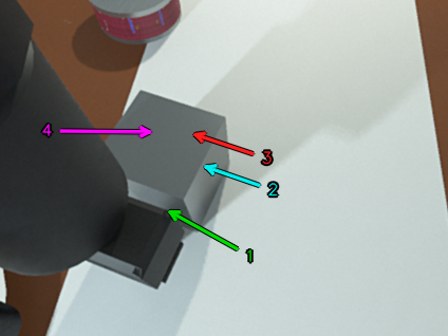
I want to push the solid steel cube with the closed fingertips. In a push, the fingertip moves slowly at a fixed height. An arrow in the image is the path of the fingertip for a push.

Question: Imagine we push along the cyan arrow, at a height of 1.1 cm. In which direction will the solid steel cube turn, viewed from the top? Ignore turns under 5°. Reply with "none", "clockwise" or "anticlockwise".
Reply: anticlockwise
